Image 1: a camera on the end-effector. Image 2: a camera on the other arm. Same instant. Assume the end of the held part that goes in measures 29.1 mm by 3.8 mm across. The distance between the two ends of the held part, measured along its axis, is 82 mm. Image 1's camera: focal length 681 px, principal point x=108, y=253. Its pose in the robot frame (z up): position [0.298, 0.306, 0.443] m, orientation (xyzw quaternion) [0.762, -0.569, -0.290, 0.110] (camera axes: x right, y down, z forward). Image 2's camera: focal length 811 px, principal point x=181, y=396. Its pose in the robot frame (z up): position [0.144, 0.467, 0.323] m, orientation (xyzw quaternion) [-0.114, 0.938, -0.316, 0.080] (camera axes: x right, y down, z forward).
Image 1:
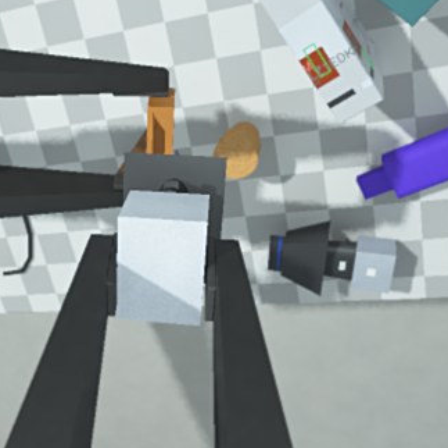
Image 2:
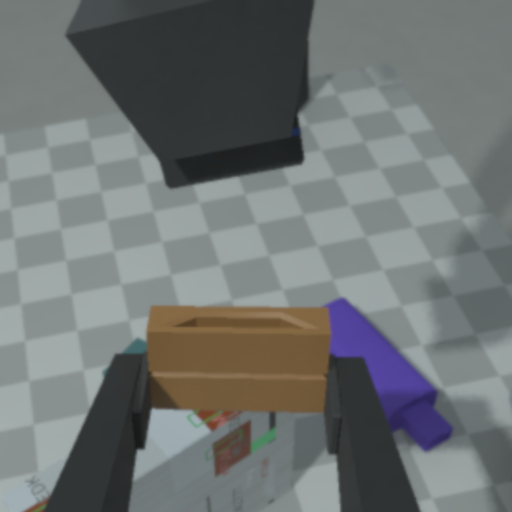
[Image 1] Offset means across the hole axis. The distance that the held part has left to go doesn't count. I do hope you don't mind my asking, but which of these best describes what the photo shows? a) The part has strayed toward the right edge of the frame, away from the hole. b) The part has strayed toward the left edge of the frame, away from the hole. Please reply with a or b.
a
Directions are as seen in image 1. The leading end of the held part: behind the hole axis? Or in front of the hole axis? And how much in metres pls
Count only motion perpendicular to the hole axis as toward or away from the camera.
in front, 0.0013 m
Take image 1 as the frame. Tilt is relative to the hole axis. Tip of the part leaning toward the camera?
No
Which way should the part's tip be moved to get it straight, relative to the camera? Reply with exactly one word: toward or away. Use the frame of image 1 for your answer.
toward
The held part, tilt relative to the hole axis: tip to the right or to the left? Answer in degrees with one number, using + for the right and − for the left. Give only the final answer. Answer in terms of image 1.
4
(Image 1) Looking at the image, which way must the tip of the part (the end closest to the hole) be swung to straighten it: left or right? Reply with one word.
left
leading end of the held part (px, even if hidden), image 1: x=179, y=187
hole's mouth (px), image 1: x=159, y=154
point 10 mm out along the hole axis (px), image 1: x=158, y=164
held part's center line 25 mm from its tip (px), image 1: x=174, y=207
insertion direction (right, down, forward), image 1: [0.10, -0.54, 0.83]
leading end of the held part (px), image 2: x=235, y=172
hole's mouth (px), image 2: x=238, y=319
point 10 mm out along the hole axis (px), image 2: x=238, y=281
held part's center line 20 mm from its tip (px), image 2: x=215, y=79
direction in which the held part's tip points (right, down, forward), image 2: [0.24, 0.72, 0.65]
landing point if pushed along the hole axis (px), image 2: x=234, y=298
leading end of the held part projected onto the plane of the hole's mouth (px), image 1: x=180, y=152
